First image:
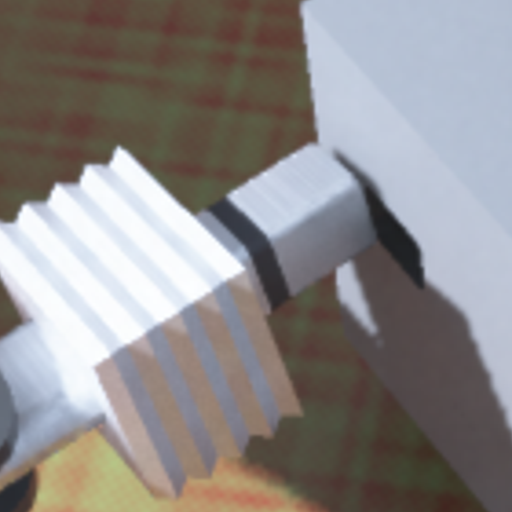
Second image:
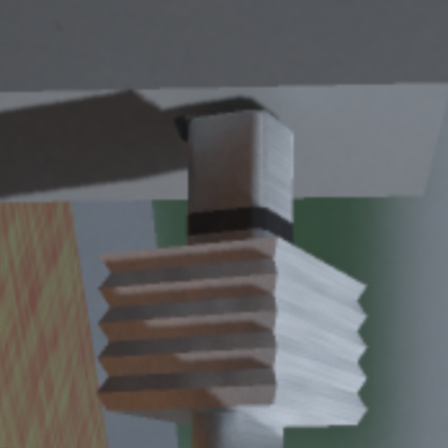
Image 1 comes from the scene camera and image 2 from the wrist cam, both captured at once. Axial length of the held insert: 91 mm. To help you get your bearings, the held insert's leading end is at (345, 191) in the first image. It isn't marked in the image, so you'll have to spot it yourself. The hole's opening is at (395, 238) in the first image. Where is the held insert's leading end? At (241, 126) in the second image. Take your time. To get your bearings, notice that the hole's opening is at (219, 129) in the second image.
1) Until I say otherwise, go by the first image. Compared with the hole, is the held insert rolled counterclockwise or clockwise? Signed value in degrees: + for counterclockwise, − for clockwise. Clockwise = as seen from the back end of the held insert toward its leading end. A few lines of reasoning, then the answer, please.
Across its leading end, its midline runs from (333, 158) to (356, 223)
Matched to the hole, that would run from (342, 167) to (348, 214)
So it's rolled about 20° counterclockwise
So: +20
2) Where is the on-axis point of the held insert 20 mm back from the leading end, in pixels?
(191, 290)
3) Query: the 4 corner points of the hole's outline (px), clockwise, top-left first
(364, 180), (422, 246), (425, 295), (369, 230)
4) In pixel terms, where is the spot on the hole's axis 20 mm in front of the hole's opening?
(242, 338)
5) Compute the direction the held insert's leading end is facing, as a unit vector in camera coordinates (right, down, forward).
[0.80, -0.50, 0.34]
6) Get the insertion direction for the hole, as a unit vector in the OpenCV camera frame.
[0.80, -0.49, 0.34]
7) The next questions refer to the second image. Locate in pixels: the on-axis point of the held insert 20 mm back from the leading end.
(240, 290)
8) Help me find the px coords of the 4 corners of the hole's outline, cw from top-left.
(171, 115), (258, 114), (263, 141), (182, 143)
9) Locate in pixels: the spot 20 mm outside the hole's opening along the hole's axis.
(217, 286)
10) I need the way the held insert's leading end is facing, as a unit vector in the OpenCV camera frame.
[0.01, -0.99, 0.11]
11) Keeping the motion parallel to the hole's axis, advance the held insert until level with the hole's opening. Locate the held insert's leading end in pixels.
(241, 111)
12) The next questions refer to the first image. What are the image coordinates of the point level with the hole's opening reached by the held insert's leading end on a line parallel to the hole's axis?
(359, 182)
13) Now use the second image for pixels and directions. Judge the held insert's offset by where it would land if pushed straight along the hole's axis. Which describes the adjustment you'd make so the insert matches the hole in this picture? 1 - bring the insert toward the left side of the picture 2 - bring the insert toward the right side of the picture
1
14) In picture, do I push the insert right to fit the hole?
No
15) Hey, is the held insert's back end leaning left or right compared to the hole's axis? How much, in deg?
0°
